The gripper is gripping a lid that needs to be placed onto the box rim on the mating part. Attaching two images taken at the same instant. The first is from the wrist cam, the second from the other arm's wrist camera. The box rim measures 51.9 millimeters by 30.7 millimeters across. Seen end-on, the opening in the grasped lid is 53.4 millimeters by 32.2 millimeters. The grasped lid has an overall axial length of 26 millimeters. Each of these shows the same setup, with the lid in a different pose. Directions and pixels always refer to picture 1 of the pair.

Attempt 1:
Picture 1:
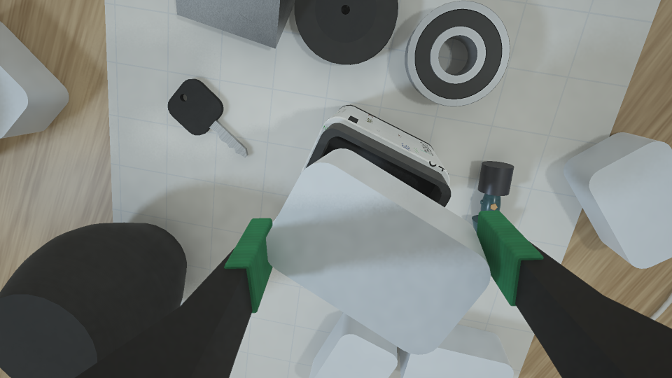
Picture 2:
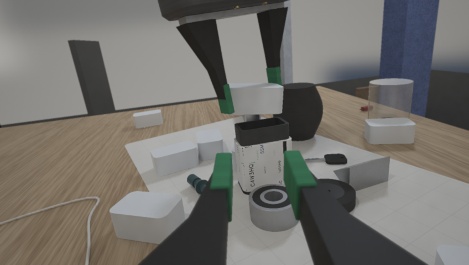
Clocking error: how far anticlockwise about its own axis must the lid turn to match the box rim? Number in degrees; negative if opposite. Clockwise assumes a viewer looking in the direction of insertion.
3

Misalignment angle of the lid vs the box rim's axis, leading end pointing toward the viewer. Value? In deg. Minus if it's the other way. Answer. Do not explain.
-3
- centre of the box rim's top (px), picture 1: x=372, y=193
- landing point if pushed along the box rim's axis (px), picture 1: x=381, y=214
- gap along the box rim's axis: 14 mm

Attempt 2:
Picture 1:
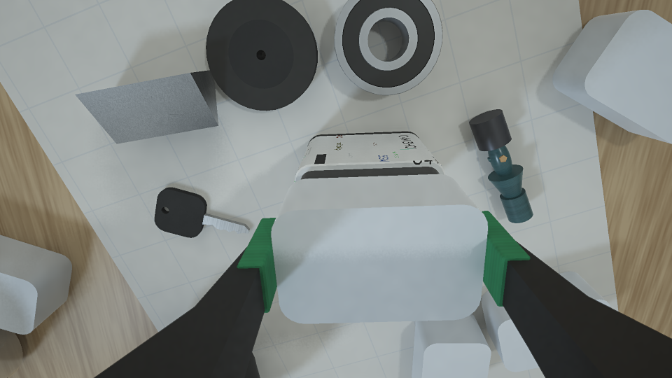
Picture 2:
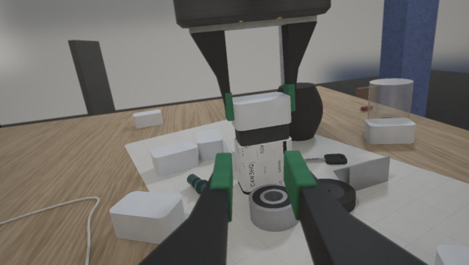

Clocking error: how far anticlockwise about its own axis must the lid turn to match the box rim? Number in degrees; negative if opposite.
0

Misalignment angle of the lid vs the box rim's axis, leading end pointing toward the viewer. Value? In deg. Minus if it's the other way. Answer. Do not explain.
0
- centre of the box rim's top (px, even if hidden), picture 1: x=372, y=225
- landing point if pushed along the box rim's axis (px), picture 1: x=372, y=225
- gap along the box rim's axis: 1 mm

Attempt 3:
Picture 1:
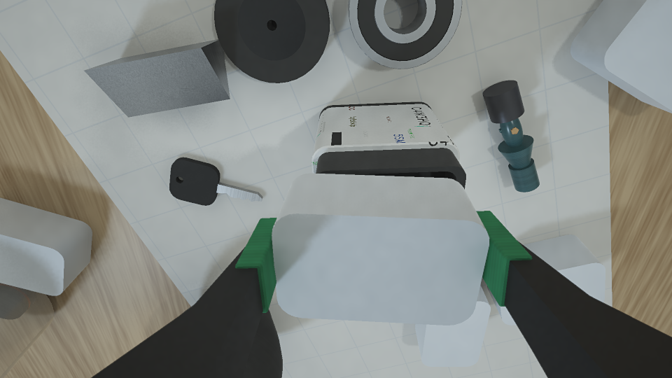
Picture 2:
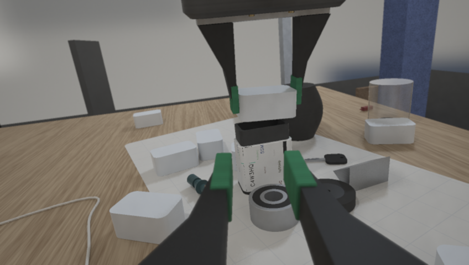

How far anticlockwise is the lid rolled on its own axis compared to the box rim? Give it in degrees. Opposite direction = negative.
-3

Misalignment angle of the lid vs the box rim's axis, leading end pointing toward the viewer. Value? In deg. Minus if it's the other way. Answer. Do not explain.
-3
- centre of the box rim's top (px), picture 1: x=389, y=207
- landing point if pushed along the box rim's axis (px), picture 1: x=373, y=210
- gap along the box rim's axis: 8 mm

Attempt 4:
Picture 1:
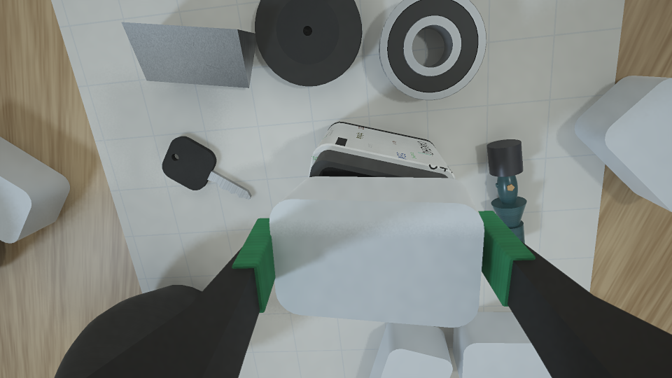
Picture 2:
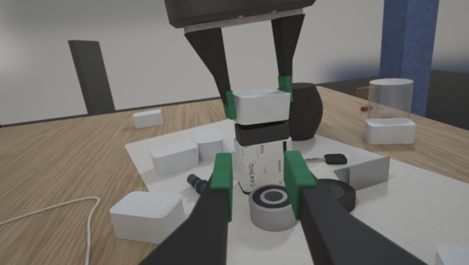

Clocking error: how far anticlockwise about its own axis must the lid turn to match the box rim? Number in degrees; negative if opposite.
-14

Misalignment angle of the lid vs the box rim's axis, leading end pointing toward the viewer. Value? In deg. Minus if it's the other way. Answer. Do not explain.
-3
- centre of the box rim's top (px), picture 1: x=377, y=214
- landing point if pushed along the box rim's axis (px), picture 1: x=380, y=221
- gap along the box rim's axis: 6 mm
